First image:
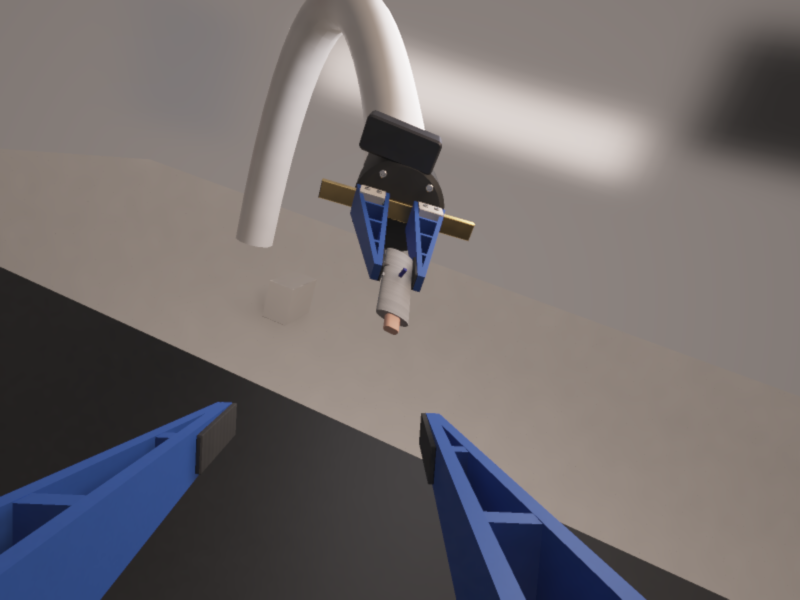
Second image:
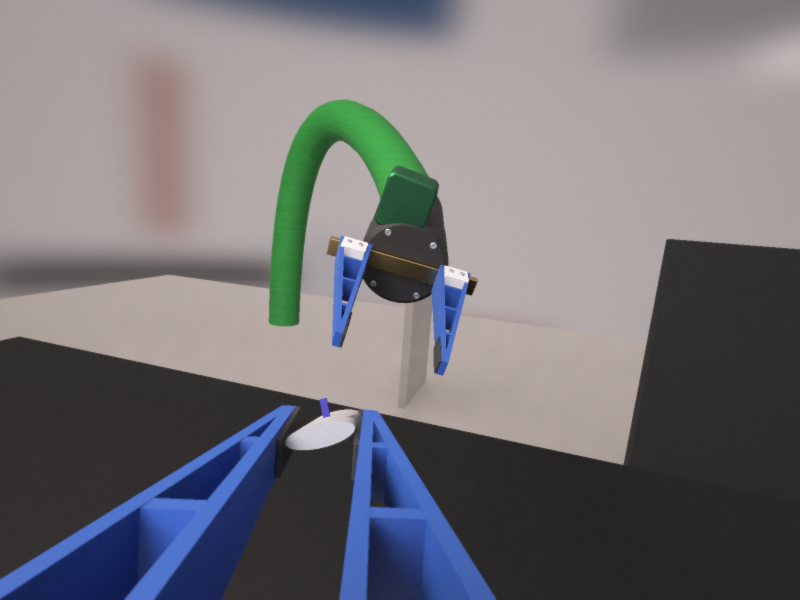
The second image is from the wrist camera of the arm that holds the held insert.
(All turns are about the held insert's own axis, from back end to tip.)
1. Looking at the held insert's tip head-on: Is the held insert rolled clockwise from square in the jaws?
Yes
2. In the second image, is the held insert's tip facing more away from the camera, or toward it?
Away
